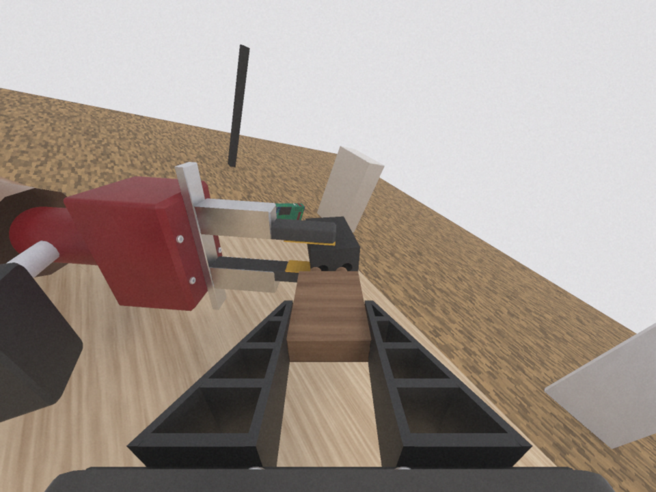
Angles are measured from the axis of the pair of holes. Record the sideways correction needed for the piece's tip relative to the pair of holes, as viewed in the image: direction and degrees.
Left, 8.2°

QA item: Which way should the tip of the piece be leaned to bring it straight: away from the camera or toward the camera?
The tip should be leaned 2.4° toward the camera.

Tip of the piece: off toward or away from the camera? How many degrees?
Away, 2.4°

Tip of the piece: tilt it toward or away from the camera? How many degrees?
Toward, 2.4°

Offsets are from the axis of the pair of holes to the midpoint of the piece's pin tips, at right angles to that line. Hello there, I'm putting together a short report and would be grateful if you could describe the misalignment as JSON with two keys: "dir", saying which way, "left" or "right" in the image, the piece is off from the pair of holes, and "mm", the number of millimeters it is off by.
{"dir": "left", "mm": 5}

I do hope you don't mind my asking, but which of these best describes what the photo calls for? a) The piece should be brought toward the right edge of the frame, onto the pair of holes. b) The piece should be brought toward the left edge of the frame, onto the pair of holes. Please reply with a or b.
a

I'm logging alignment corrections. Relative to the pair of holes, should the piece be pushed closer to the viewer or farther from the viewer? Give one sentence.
It should be pushed farther from the viewer.
